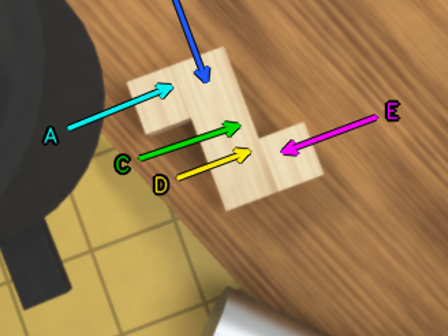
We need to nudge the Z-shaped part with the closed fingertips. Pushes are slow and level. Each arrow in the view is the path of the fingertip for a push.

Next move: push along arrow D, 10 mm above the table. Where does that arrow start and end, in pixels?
From (178, 177) to (247, 151)

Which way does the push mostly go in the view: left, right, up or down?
right

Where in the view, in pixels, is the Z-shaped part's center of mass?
(224, 129)

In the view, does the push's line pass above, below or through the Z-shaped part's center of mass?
Below it

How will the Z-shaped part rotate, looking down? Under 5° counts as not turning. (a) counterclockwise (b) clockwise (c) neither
a
